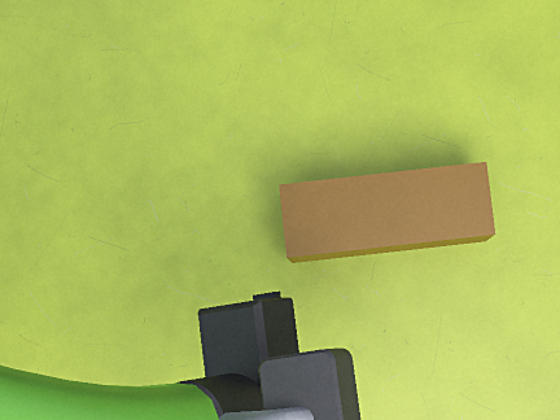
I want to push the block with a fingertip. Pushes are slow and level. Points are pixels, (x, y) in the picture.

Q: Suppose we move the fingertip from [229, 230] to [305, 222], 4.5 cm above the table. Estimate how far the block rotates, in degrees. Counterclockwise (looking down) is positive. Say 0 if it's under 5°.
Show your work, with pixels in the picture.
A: In the picture, it goes mostly right.
The center of mass is at [386, 214].
The push's line passes through the center of mass.
Pushing right, through the center of mass, slides it with almost no turn.
Answer: 0
